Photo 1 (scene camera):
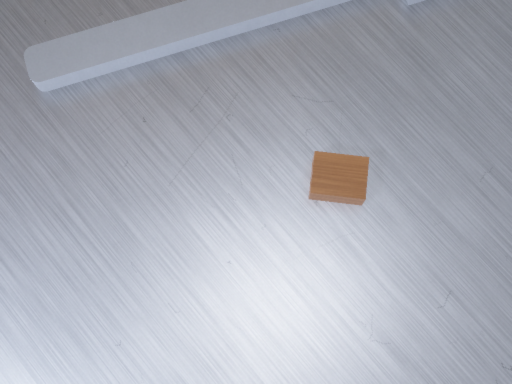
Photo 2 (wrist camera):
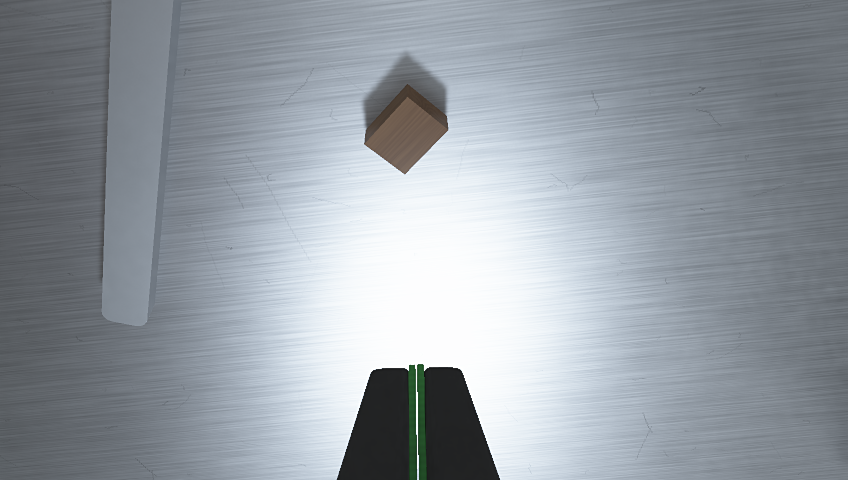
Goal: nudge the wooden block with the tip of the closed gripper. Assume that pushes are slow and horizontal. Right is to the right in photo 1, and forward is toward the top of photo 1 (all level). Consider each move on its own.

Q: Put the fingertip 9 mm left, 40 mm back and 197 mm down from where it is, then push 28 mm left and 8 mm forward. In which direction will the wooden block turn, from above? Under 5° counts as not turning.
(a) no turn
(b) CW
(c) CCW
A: b

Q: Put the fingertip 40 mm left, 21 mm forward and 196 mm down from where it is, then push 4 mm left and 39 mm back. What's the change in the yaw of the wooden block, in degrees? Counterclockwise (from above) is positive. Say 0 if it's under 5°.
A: 22

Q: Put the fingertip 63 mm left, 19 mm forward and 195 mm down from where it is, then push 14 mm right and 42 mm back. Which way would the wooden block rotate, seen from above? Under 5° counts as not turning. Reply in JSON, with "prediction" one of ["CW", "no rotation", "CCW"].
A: {"prediction": "CCW"}

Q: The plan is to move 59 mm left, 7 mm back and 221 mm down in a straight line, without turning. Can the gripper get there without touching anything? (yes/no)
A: no
